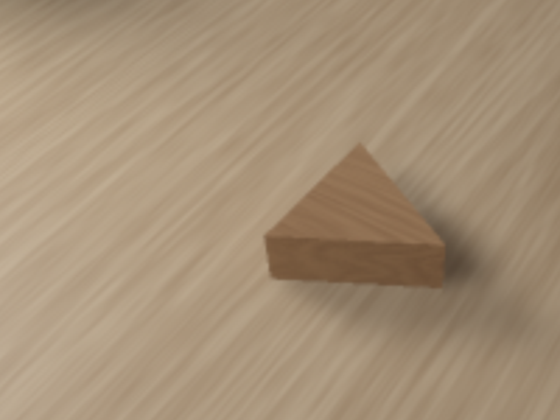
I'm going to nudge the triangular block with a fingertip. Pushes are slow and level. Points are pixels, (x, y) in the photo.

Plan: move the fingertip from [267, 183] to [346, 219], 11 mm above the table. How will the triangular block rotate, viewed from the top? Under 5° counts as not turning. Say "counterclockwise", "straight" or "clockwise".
straight
